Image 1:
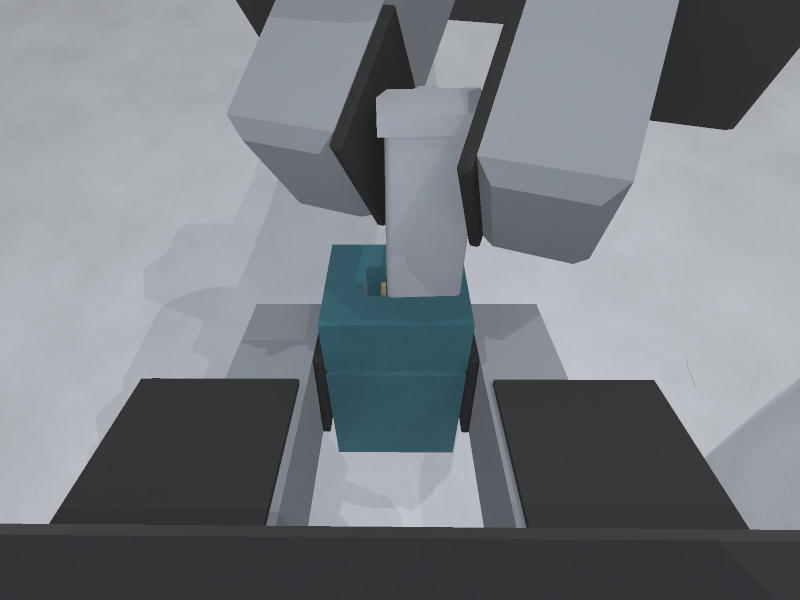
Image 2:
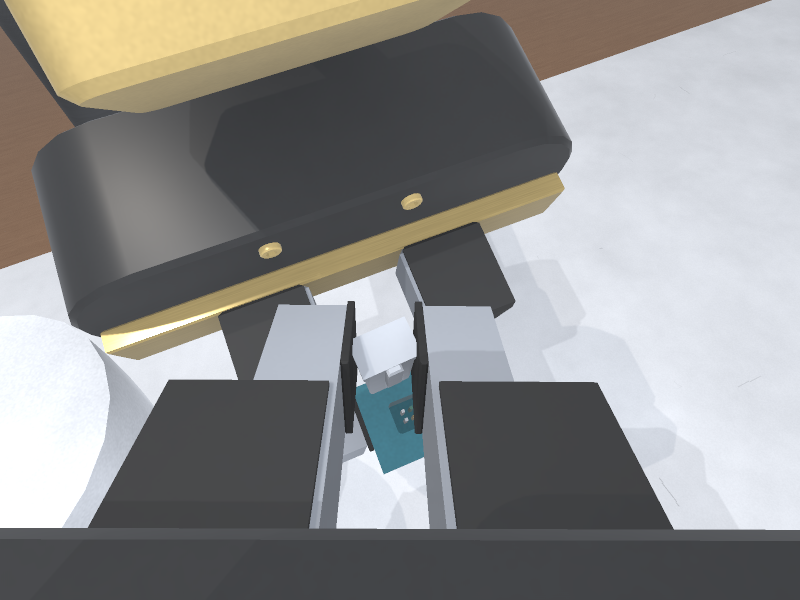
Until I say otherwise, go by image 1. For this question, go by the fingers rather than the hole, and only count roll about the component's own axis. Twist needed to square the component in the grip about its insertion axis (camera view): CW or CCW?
CW

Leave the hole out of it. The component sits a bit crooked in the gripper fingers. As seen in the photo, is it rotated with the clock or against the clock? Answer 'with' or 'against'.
against

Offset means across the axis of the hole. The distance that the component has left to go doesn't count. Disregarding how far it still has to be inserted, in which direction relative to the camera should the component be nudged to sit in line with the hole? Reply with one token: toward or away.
away

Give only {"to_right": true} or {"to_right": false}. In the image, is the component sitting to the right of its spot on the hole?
{"to_right": true}

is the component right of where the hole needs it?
yes

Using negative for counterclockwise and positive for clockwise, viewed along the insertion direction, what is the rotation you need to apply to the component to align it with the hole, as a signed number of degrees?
+3°

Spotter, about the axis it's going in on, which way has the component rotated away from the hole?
Counterclockwise
